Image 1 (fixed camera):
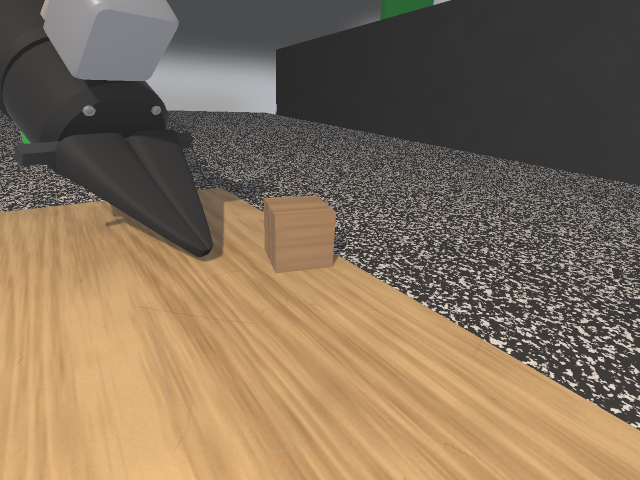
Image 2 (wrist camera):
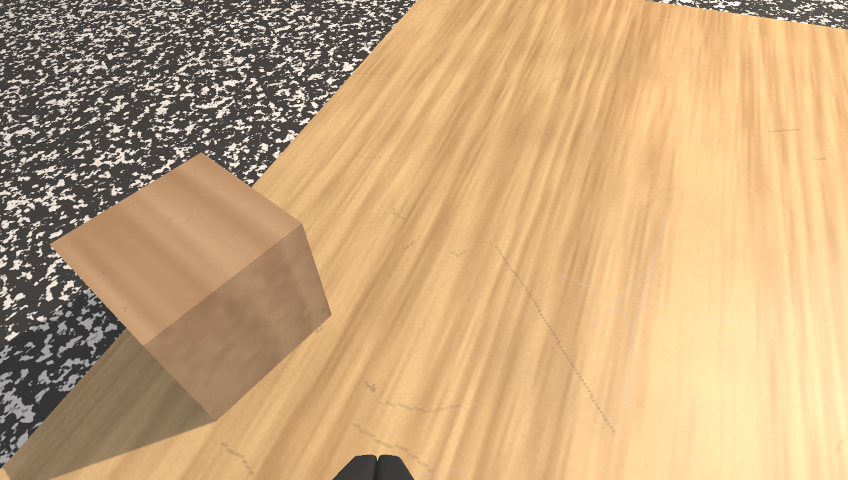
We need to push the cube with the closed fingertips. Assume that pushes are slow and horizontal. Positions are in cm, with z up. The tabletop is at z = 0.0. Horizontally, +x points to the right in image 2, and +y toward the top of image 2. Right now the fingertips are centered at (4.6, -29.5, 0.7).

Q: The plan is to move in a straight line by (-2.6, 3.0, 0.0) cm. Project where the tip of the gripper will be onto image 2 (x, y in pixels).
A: (260, 309)

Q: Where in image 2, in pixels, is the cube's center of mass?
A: (208, 284)

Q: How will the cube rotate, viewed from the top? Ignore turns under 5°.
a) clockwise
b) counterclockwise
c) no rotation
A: b
